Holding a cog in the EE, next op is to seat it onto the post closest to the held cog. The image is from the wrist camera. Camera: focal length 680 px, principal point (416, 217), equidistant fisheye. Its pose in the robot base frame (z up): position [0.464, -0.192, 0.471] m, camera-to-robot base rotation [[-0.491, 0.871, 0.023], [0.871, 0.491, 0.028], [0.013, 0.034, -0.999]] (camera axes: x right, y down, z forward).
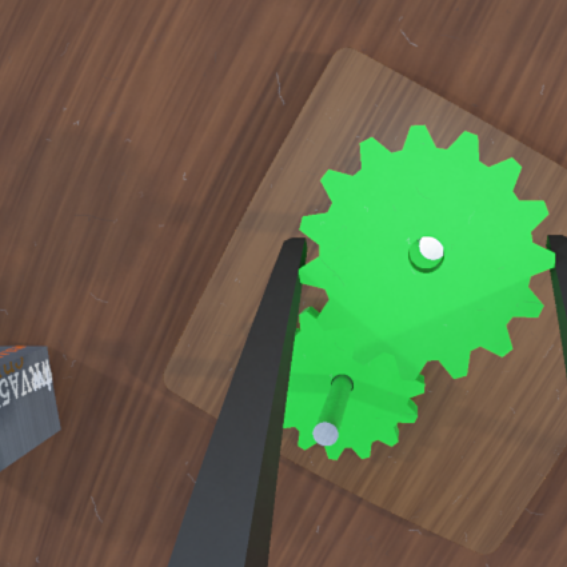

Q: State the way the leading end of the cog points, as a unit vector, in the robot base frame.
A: [0.00, 0.03, -1.00]

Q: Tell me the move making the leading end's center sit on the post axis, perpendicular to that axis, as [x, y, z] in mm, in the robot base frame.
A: [-1.0, 2.0, 0.0]

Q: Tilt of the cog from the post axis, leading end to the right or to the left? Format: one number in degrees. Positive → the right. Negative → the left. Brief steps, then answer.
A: Leading end at (426, 251)
10 mm back along its center line: (426, 255)
If it were straight, that would be at (427, 255)
The difference has a component of 1.4 px to the left
At about 4.75 px/mm, that's 1.4 / 4.75 = 0.3 mm
Its rear end leans asin(0.3 / 10) = 2° that way, so its leading end points to the right
Answer: +2

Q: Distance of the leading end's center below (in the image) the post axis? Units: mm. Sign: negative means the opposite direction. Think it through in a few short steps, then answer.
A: Leading end at (426, 251), post at (433, 246)
Gap along the axis ≈ 17.8 mm
Pushed straight on, it lands at (424, 245)
Its miss has a component of 0.4 px toward the top of the picture
Scale that way ≈ 3.97 px/mm
Offset = 0.4 / 3.97 = 0.1 mm
Answer: -0.1

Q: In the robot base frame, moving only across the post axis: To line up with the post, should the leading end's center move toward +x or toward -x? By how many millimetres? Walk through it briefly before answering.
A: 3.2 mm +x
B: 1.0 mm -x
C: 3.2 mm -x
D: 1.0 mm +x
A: Move to the right ≈ 2.2 mm, along [-0.49, 0.87, 0.00]
Move toward the bottom of the picture ≈ 0.1 mm, along [0.87, 0.49, 0.00]
x: 2.2 × -0.49 + 0.1 × 0.87 = -1.0 mm
Answer: B

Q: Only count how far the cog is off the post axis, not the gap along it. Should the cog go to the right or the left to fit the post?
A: It should go to the right.

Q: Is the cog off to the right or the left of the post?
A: It's off to the left.

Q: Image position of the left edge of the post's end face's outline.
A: (419, 246)

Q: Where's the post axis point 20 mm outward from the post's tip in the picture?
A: (436, 252)

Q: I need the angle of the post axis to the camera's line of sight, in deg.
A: 5

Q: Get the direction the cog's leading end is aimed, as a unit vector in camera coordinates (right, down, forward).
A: [0.02, -0.02, 1.00]

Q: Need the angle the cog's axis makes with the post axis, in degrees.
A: 2
